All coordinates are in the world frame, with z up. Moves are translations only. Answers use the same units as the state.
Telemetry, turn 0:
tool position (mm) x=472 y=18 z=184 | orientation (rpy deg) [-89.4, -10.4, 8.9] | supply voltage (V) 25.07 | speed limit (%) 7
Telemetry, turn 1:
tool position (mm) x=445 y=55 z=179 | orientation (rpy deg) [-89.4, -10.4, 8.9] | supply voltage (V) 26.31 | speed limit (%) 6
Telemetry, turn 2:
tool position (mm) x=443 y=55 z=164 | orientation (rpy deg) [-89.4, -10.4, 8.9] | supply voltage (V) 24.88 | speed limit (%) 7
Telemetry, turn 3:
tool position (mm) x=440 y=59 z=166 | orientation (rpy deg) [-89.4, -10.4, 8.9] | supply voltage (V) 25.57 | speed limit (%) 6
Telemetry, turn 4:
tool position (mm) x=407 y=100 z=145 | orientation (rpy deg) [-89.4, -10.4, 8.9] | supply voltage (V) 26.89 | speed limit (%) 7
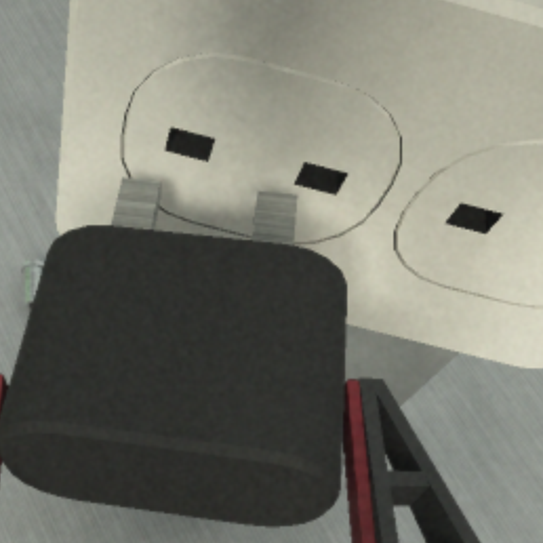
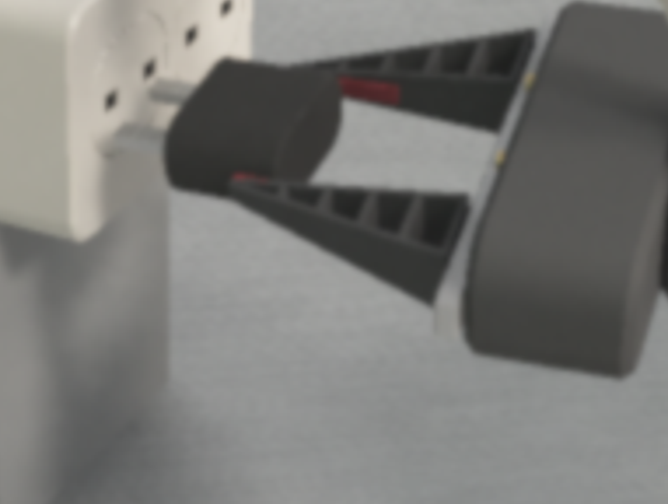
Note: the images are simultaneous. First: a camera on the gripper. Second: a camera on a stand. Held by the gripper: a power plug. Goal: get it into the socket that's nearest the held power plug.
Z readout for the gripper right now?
145 mm

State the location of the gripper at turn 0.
x=472 y=18 z=184
